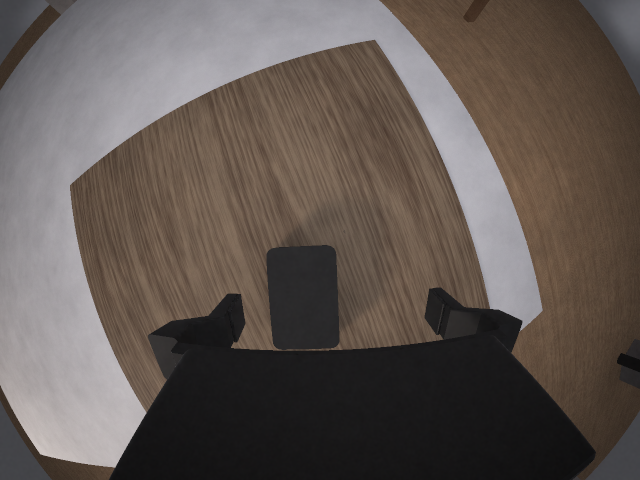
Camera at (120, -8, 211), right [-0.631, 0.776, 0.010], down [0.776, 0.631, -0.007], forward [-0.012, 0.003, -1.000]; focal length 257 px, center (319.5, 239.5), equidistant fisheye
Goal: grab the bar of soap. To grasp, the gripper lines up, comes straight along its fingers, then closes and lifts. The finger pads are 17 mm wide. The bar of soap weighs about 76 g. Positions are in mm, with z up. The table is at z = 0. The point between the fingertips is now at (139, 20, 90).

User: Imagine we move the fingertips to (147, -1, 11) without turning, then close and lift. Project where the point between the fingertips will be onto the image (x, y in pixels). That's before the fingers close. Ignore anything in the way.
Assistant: (303, 274)

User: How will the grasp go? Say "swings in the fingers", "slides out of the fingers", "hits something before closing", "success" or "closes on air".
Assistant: success

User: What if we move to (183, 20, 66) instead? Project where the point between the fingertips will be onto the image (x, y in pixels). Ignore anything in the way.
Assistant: (287, 352)

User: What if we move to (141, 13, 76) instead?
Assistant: (324, 296)
